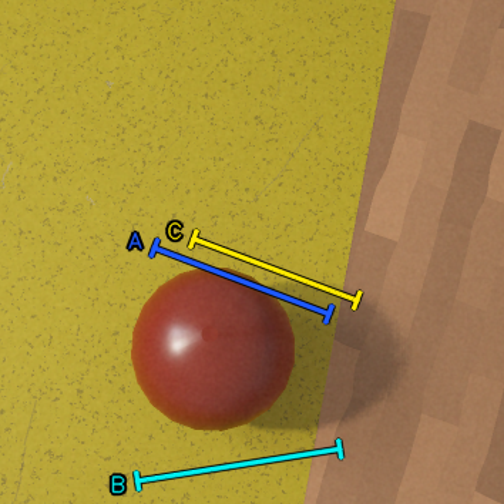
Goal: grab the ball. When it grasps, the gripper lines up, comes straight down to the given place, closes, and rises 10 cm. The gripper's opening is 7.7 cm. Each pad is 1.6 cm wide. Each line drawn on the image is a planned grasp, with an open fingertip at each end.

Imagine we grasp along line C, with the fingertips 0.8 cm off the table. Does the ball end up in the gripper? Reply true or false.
false
